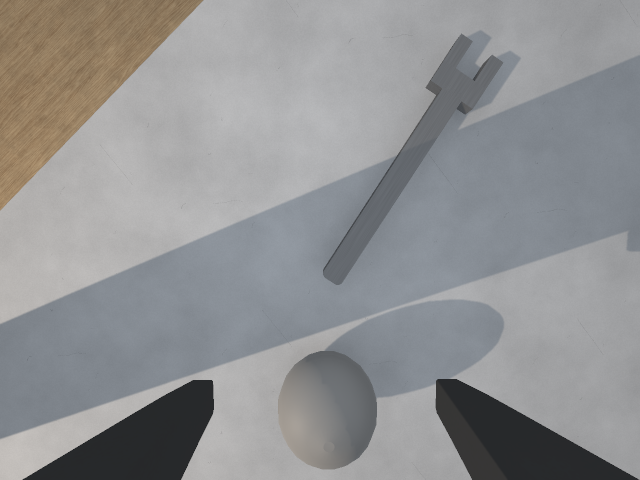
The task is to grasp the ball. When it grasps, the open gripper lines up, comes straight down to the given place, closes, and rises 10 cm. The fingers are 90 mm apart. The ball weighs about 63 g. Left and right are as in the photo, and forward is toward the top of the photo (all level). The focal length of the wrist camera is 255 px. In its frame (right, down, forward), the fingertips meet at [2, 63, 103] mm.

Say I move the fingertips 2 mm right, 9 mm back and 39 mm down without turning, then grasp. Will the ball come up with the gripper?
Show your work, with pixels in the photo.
Open fingertips: [246, 364] and [407, 363]
Their height above the table: 37 mm
Way in: clear.
The fingers overlap it by 10 mm from their tips.
They meet a corner or a slope.
That's too steep for friction to hold.
Answer: No.

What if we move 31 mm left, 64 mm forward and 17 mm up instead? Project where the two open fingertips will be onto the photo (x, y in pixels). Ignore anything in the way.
[89, 241] and [368, 240]

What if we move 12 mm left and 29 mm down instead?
[214, 357] and [388, 356]
